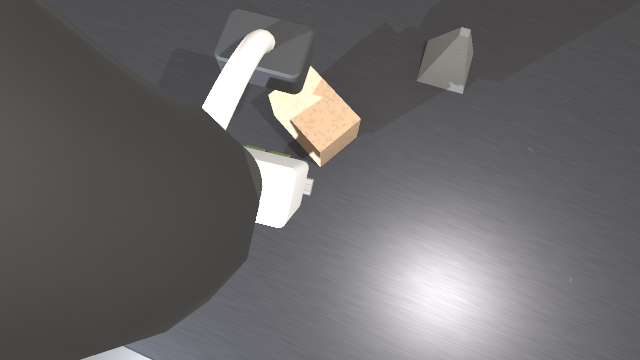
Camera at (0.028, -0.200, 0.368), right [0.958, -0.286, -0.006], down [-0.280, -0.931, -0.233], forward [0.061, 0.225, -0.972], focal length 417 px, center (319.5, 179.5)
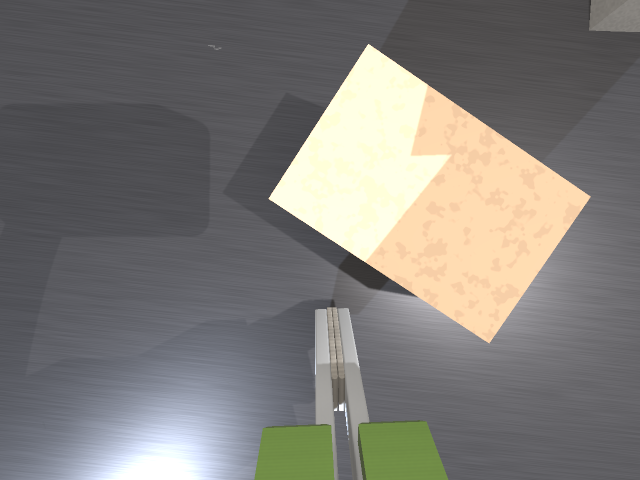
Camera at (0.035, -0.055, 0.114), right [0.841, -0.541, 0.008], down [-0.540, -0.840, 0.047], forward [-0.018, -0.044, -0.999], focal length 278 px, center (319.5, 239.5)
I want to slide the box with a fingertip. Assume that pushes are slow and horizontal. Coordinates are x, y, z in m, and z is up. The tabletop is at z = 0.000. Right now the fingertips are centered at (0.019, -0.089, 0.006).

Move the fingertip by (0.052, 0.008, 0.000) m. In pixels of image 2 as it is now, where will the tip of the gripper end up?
(433, 233)

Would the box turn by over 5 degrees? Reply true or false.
true

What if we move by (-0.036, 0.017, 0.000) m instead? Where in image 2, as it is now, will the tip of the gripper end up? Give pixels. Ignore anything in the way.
(232, 335)
